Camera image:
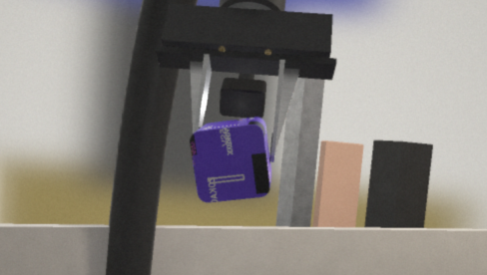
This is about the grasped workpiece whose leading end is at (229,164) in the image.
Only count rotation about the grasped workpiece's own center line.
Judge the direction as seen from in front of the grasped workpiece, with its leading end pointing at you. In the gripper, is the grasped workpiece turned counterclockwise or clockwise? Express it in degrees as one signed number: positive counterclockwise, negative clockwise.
12
